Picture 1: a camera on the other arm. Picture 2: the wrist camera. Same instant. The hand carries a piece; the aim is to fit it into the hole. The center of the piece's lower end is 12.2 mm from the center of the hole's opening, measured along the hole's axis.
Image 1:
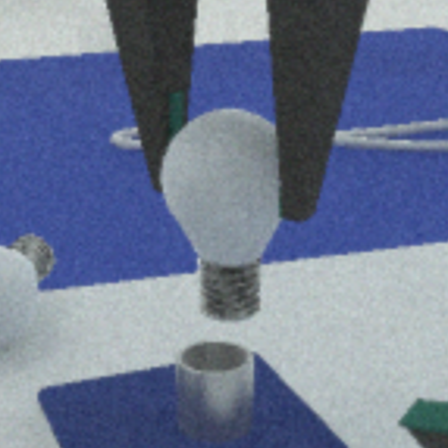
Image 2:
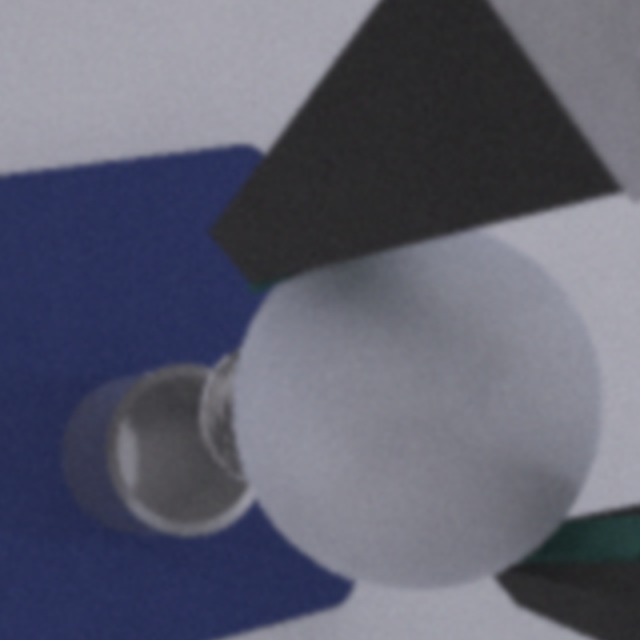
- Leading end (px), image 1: [229, 309]
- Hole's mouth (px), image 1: [214, 356]
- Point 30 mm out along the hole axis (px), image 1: [213, 253]
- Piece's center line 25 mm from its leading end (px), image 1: [229, 223]
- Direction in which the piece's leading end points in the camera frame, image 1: [0.02, 0.89, 0.45]
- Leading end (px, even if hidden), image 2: [263, 414]
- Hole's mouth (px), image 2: [189, 450]
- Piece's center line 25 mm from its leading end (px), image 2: [357, 410]
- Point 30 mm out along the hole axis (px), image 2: [288, 439]
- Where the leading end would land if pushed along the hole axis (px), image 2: [225, 419]
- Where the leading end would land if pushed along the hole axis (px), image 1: [229, 349]
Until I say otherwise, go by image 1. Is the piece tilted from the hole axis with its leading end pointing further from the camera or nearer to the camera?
Further
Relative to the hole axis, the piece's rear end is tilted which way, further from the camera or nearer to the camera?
Nearer
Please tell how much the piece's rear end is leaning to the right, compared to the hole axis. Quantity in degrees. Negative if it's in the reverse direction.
0
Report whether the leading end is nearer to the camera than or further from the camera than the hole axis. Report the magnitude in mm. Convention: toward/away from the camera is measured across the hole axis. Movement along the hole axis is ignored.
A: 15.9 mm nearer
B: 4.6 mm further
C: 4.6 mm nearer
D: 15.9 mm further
B
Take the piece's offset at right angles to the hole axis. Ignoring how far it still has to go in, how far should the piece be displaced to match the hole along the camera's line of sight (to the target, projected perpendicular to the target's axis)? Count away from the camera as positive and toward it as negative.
-4.6 mm
